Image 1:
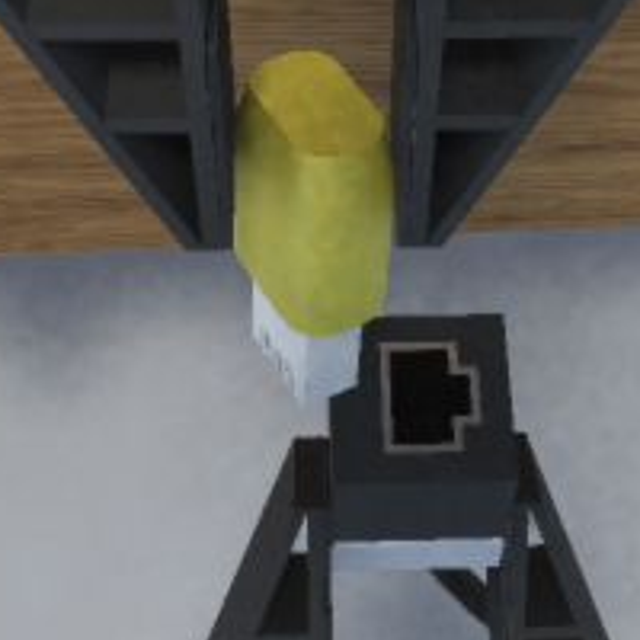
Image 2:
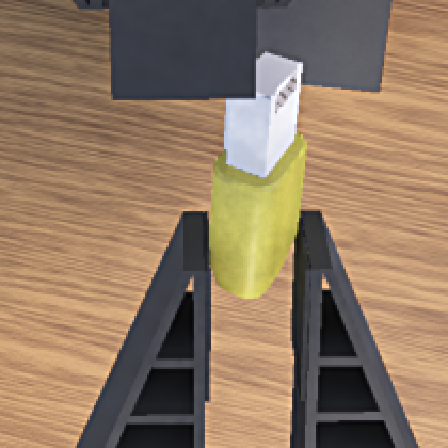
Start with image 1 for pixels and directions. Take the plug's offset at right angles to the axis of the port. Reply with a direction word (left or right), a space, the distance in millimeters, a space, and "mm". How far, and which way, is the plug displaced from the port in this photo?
left 13.1 mm

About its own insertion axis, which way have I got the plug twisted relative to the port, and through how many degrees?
Counterclockwise, through 29 degrees.

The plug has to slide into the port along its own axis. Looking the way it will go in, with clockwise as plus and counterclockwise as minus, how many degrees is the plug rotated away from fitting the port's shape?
-29°

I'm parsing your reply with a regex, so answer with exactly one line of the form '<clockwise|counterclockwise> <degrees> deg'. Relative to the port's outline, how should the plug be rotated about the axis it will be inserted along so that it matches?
clockwise 29 deg

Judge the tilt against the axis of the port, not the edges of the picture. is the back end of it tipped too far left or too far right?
right

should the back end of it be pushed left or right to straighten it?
left

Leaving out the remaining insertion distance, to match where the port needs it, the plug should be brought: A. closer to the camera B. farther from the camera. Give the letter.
A

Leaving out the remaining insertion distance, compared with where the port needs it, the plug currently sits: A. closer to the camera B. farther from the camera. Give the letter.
B

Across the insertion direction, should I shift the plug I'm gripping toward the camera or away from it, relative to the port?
I should shift it toward the camera.

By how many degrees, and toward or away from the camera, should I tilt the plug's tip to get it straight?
9 degrees, away from the camera.
